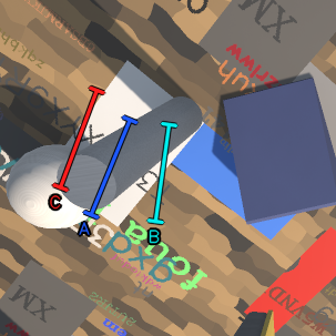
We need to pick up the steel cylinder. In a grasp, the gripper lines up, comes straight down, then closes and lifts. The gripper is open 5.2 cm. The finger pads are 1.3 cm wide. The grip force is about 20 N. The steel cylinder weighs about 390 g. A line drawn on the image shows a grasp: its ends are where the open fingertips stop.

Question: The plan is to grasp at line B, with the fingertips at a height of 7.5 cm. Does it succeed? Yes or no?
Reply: No
